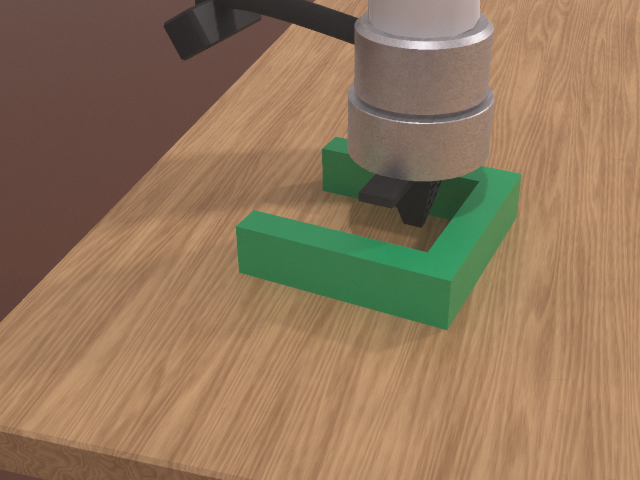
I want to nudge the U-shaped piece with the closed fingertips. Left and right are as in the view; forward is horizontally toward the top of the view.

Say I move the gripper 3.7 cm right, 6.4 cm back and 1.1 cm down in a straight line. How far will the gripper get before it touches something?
About 2.1 cm
